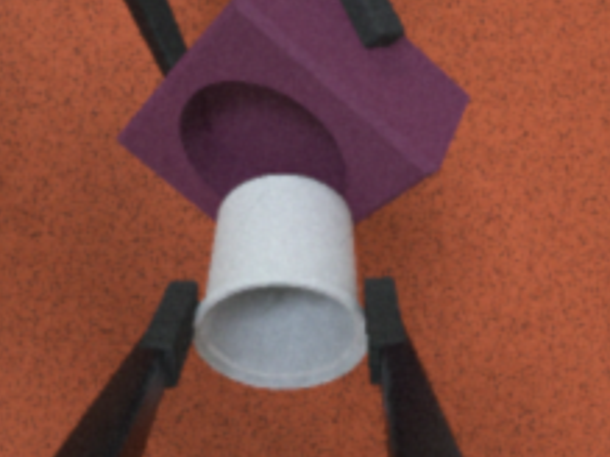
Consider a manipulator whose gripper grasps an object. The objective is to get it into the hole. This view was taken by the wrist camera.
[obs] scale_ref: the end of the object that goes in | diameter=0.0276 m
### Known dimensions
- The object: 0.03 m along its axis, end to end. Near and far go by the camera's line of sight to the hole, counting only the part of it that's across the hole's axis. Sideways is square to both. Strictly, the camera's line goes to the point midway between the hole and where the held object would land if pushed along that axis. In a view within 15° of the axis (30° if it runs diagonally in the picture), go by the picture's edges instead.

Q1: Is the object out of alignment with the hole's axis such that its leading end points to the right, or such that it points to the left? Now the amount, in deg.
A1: left, 19°
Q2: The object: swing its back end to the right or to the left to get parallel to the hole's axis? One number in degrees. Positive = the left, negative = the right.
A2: 19
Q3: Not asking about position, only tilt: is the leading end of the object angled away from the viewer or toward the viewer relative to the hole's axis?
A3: away
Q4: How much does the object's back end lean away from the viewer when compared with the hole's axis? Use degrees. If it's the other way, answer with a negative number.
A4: -10
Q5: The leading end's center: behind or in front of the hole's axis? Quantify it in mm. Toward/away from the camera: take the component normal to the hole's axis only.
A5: behind, 5.4 mm
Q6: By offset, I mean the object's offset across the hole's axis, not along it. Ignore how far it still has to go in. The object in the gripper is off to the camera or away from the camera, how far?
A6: Away from the camera, 5.4 mm.
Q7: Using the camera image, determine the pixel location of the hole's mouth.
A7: [260, 156]
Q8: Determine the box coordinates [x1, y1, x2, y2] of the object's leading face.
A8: [218, 175, 351, 268]
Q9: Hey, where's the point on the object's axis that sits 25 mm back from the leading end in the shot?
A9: [281, 320]
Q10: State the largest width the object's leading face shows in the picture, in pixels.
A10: 133 px
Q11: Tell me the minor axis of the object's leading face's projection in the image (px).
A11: 93 px
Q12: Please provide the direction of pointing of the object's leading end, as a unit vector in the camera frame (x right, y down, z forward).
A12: [-0.01, -0.72, 0.70]
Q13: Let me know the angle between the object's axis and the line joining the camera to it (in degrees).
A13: 46°
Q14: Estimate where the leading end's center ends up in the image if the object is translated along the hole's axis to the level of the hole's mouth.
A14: [298, 199]
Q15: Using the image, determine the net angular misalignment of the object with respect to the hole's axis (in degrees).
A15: 22°
